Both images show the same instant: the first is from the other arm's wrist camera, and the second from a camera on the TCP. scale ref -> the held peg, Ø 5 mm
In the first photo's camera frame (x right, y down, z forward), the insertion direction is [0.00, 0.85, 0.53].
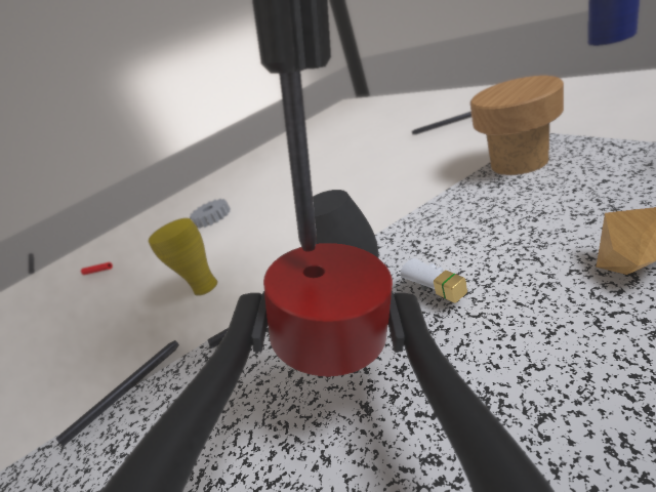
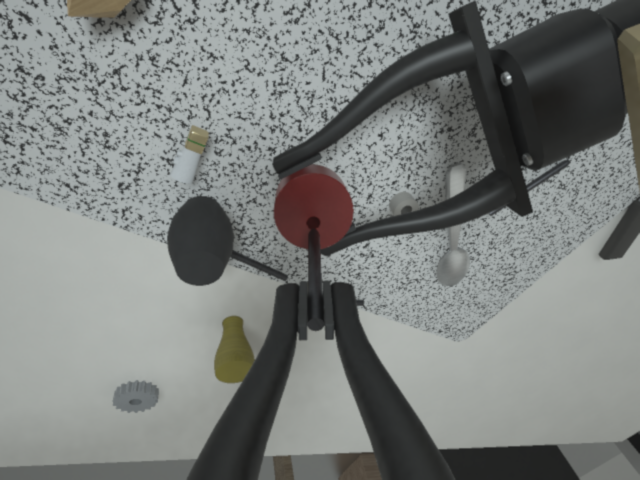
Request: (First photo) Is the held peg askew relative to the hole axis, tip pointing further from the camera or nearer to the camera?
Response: nearer

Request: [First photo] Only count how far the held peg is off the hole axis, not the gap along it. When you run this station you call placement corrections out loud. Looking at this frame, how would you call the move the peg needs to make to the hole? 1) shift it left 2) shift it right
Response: 2

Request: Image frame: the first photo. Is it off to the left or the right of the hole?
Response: left

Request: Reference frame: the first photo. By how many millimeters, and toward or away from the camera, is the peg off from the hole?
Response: 1 mm away from the camera.

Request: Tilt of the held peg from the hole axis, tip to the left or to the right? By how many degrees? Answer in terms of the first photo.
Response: right, 4°

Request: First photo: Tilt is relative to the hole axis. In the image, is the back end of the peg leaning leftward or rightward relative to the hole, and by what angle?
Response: Leftward, 4°
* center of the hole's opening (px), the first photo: (313, 271)
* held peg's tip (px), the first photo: (308, 248)
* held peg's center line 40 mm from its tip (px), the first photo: (292, 94)
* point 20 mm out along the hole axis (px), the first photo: (312, 207)
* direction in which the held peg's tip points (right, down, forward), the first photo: [0.07, 0.89, 0.45]
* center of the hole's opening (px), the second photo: (313, 223)
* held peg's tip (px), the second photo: (313, 231)
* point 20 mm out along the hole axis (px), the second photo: (316, 240)
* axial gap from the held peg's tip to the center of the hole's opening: 0.7 cm
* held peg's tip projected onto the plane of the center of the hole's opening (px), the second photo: (313, 226)
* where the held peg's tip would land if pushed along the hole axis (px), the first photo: (309, 269)

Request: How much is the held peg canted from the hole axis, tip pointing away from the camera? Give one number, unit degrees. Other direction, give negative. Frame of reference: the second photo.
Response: -6

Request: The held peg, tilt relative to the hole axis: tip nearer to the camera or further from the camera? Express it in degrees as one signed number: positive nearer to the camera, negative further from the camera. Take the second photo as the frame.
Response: +6
